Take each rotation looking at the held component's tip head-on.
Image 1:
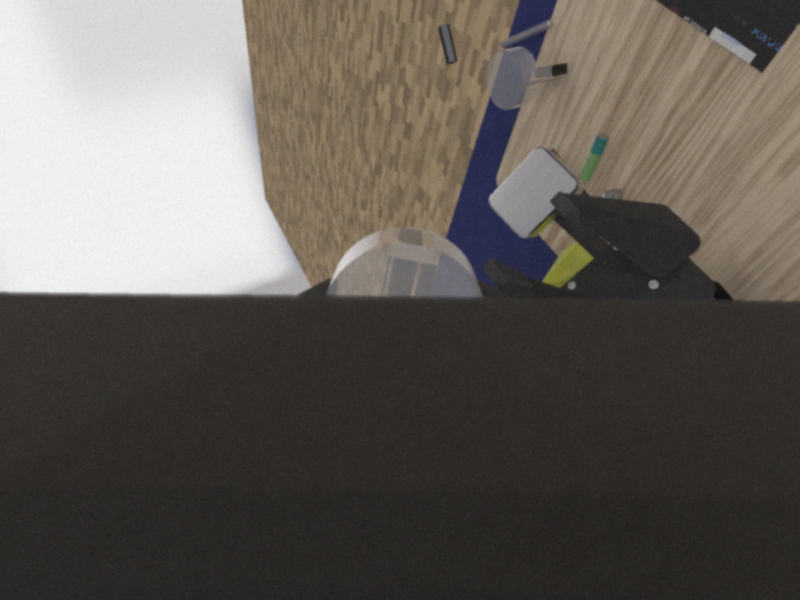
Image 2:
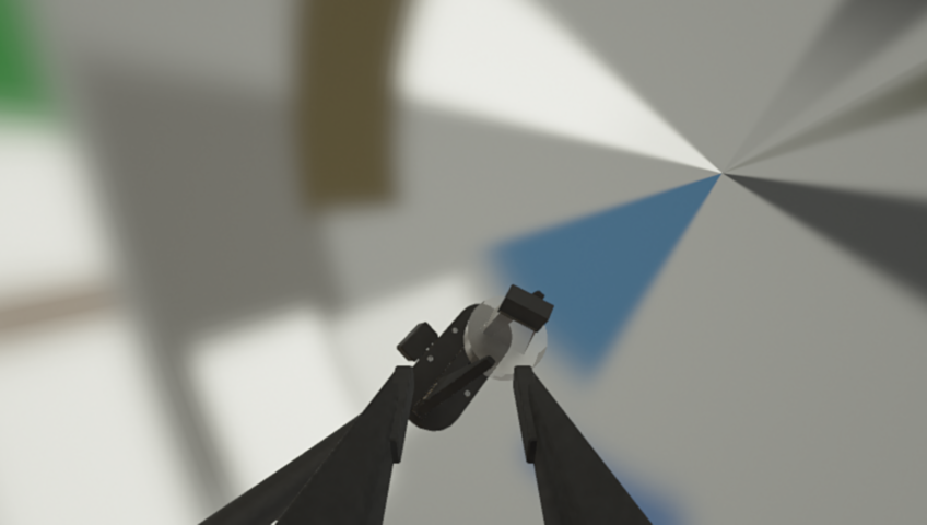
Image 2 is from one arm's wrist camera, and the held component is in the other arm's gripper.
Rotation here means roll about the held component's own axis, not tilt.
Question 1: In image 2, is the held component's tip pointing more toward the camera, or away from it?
Toward
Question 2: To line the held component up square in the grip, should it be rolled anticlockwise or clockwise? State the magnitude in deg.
11° clockwise
